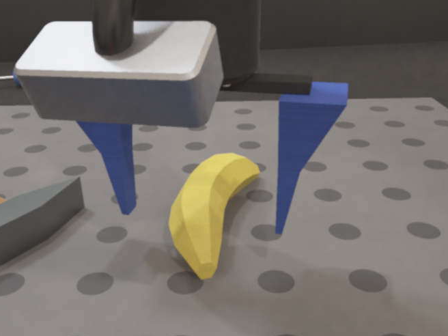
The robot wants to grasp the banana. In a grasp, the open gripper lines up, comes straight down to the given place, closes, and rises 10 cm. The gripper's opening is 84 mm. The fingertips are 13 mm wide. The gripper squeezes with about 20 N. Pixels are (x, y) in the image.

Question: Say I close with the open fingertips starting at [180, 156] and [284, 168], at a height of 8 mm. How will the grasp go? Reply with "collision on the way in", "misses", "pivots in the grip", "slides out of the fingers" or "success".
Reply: slides out of the fingers
